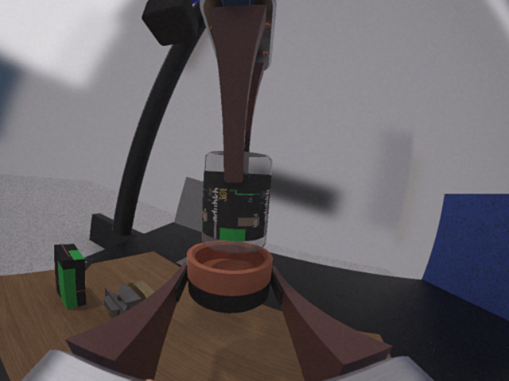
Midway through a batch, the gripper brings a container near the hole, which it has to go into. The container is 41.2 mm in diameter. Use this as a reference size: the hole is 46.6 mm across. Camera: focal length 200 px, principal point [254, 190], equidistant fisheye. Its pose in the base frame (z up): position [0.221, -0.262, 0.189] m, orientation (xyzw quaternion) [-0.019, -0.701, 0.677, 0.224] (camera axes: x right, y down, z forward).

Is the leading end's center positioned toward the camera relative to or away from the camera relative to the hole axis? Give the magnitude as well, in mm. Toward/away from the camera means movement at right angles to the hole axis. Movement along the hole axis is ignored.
toward, 1.4 mm

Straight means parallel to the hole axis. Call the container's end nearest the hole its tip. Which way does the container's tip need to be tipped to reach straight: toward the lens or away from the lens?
Toward the lens, by 2°.

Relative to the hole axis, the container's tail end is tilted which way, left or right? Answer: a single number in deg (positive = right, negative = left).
0

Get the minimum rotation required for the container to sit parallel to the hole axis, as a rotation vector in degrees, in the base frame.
[1, -1, 0]

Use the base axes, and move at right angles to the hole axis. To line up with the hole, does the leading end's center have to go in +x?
yes

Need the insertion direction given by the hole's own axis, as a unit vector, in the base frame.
[-0.23, 0.00, -0.97]

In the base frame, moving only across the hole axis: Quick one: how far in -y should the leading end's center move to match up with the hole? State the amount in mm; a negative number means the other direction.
1.9

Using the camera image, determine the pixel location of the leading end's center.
[233, 242]

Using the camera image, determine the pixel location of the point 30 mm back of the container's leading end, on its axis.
[236, 197]

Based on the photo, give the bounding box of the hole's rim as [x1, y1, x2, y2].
[194, 242, 264, 268]

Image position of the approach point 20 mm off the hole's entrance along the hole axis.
[231, 224]

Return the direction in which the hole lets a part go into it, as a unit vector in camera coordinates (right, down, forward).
[-0.07, 1.00, 0.06]

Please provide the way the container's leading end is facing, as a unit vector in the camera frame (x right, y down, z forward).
[-0.07, 0.99, 0.09]

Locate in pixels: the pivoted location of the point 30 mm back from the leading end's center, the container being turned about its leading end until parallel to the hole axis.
[236, 196]

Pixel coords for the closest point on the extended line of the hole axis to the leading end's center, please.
[230, 241]
